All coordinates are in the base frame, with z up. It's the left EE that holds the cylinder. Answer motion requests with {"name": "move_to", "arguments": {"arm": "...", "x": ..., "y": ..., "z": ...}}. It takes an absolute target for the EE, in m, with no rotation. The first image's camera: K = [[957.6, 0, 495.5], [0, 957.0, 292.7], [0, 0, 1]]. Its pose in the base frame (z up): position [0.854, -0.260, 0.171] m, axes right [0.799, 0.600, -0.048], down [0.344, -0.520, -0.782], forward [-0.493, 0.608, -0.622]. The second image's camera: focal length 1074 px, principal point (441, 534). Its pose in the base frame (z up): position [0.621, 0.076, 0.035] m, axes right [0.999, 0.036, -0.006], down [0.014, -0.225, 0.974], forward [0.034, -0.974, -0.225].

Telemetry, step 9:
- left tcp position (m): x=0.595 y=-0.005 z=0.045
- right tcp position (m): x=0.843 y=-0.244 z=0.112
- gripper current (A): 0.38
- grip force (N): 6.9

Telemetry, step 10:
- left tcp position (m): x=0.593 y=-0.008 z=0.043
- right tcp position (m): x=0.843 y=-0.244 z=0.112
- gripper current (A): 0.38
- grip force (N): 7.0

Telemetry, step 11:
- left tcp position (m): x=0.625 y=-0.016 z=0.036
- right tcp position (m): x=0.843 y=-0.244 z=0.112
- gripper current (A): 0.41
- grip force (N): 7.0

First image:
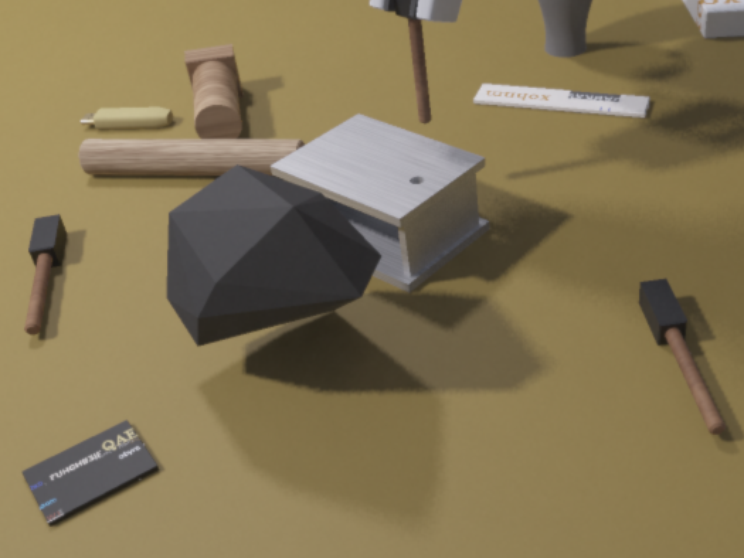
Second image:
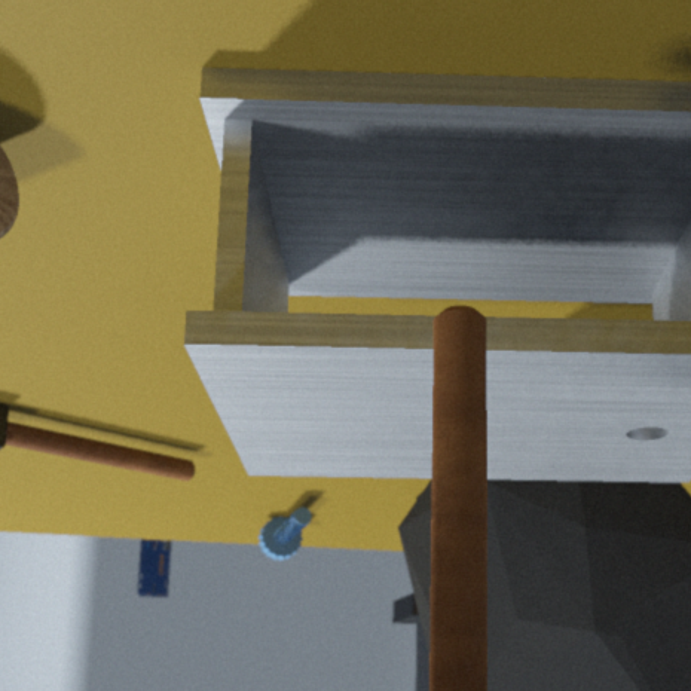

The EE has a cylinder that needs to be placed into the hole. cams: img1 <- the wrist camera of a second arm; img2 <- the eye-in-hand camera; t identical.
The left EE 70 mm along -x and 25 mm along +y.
{"name": "move_to", "arguments": {"arm": "left", "x": 0.555, "y": 0.009, "z": 0.036}}
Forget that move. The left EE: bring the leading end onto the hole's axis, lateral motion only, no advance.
{"name": "move_to", "arguments": {"arm": "left", "x": 0.650, "y": -0.050, "z": 0.036}}
